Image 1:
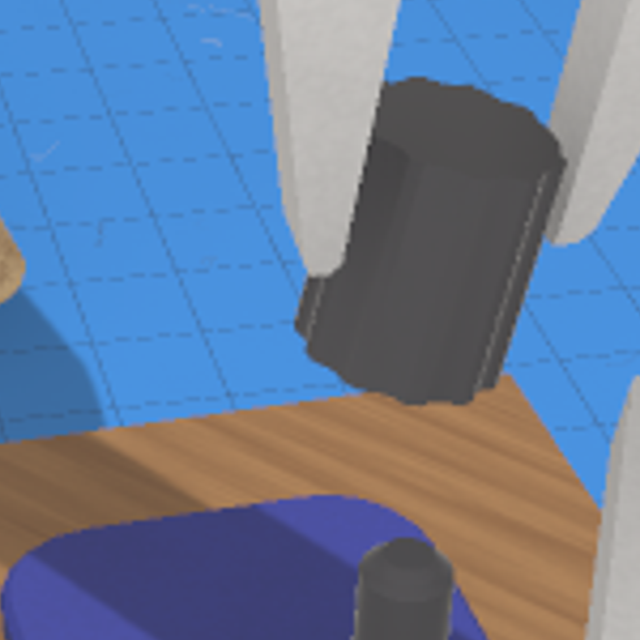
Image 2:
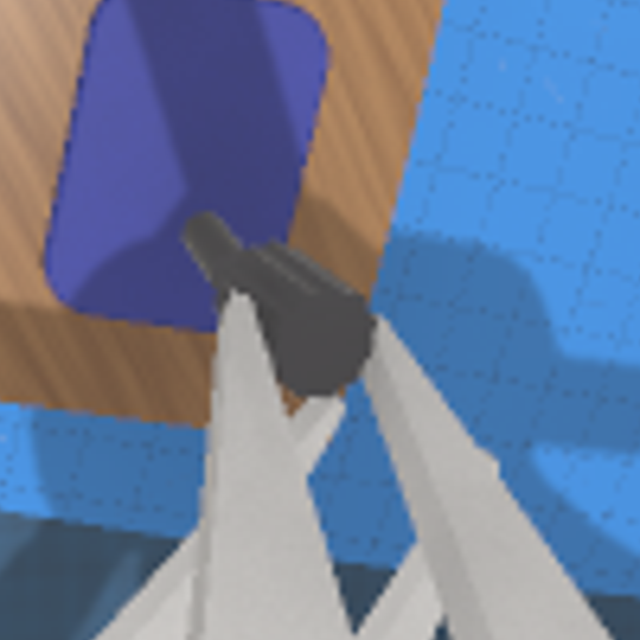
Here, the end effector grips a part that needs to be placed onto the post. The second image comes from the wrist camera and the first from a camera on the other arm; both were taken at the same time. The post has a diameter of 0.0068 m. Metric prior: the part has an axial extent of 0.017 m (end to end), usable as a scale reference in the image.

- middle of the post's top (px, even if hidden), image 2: (237, 279)
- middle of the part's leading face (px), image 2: (264, 294)

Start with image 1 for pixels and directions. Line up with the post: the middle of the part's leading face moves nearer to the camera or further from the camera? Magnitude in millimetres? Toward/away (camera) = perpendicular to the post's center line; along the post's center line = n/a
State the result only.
nearer, 2.6 mm

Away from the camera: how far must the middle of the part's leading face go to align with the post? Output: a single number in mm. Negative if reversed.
-2.6

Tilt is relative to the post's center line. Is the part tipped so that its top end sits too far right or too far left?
right

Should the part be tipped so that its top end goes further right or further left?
left
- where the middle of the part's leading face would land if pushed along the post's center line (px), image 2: (236, 256)

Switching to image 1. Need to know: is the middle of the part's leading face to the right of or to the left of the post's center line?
left

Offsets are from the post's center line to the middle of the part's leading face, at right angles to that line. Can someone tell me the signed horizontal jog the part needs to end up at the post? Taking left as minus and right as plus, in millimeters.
+2.1 mm
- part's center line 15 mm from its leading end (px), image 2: (318, 338)
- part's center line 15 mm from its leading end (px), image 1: (453, 155)
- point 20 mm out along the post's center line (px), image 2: (274, 331)
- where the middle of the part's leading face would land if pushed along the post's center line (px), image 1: (381, 528)
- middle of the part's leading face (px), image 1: (396, 348)
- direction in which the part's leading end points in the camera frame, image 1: [-0.21, 0.87, 0.45]
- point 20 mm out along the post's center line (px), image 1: (431, 316)
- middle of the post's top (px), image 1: (408, 553)

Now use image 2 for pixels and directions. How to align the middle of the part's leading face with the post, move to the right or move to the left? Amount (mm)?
right, 0.4 mm
